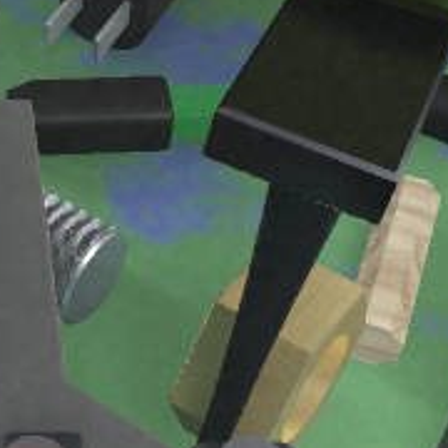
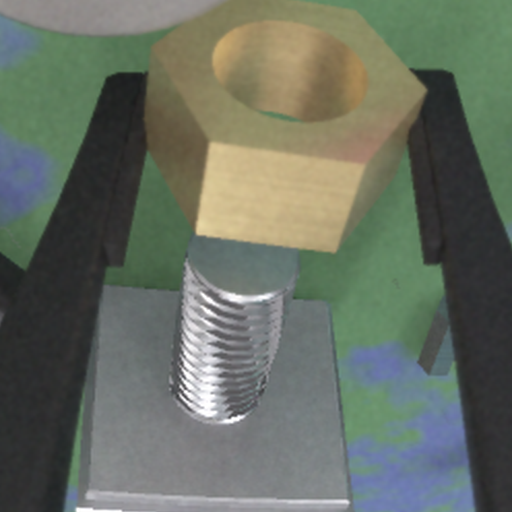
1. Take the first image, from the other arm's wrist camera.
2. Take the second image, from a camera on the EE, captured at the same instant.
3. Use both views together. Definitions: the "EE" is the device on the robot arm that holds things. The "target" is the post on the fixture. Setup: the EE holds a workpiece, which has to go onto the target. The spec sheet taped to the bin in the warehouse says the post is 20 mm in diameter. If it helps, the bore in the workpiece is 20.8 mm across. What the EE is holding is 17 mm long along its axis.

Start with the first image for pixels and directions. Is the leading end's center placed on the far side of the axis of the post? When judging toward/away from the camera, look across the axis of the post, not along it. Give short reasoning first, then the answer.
The first image: leading end at [226, 336], post at [97, 279]
The second image: leading end at [269, 159], post at [244, 252]
Let g be the gap along the axis, d the offset away from the first image's camera, and s the offset downward in the first image
s ≈ -2.6 mm
In the first image it looks 23.6 mm out along the axis: 0.94 g + 0.35 d = 23.6
In the second image it looks 0.7 mm across the axis (right is positive): -0.75 d + 0.66 s = 0.7
Solving: g = 26.3 mm, d = -3.2 mm
=> no
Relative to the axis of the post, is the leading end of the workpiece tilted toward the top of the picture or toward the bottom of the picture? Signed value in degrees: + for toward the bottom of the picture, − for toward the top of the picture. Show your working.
Leading end at [226, 336]
10 mm back along its center line: [278, 366]
If it were straight, that would be at [278, 366]
The difference has a component of 0.0 px toward the top of the picture
At about 6.03 px/mm, that's 0.0 / 6.03 = 0.0 mm
Its tail end leans asin(0.0 / 10) = 0° that way
=> 0
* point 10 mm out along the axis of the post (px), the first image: [143, 306]
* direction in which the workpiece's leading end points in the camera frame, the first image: [-0.78, -0.45, 0.43]
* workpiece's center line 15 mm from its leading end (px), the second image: [288, 79]
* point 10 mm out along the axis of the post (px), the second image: [253, 213]
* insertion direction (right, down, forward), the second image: [-0.23, 0.74, 0.63]
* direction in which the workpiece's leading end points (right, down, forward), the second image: [-0.23, 0.74, 0.63]
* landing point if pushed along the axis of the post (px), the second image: [244, 271]
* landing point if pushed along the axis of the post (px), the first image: [99, 264]
